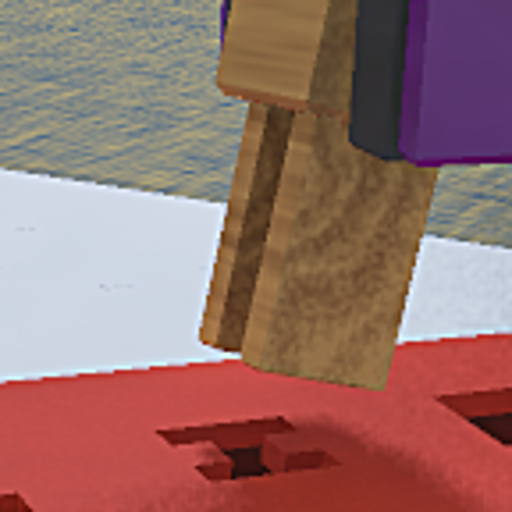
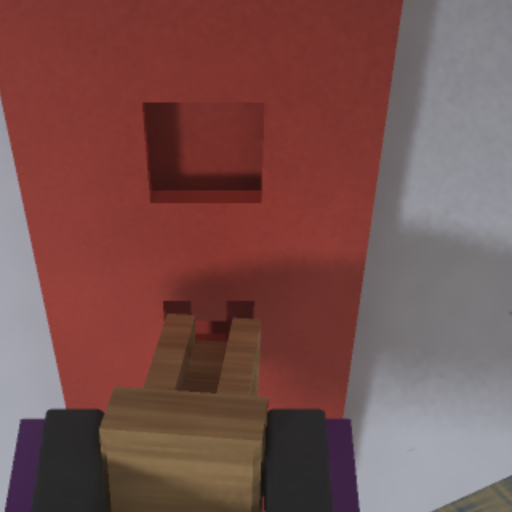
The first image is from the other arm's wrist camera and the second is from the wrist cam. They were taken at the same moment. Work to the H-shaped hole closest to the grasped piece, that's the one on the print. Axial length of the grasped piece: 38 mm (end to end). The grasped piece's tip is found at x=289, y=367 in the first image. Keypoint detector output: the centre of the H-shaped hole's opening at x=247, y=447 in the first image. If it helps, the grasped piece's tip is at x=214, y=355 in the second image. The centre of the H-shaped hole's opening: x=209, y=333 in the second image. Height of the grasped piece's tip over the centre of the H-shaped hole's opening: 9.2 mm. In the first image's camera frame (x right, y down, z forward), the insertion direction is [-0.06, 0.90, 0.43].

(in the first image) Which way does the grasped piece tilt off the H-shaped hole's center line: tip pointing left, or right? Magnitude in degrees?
10° left
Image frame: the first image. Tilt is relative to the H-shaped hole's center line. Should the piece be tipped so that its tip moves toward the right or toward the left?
Its tip should move toward the right.
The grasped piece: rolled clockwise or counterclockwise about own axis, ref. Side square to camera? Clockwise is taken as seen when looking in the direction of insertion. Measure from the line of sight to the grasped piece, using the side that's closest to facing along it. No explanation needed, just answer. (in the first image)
Counterclockwise
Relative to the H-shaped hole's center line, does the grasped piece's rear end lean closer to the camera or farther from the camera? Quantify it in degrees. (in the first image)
12° farther
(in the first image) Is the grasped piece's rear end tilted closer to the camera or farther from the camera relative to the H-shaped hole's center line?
Farther
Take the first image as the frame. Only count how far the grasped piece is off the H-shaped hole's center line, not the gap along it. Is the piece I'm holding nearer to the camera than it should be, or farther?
It's farther than it should be.
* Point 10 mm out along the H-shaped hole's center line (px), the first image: x=251, y=360
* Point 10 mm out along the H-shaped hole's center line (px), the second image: x=208, y=375
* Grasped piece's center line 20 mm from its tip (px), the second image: x=198, y=425
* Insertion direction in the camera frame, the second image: [0.00, -0.80, 0.60]
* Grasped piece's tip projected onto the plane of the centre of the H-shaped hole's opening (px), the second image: x=214, y=317
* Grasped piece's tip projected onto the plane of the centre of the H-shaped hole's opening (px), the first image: x=284, y=447
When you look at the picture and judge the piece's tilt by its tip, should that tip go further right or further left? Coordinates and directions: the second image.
The tip should go further left.
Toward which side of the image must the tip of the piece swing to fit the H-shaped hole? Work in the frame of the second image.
Left
